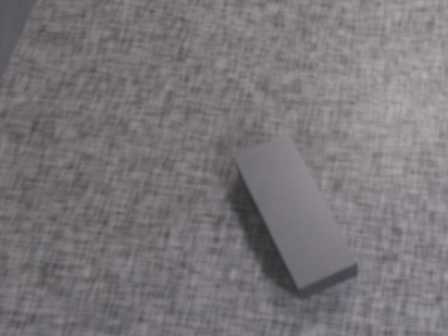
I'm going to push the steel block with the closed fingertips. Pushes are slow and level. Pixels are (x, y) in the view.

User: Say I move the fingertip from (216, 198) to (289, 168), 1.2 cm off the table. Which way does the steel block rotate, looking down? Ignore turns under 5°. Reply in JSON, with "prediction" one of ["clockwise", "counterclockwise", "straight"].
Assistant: {"prediction": "clockwise"}
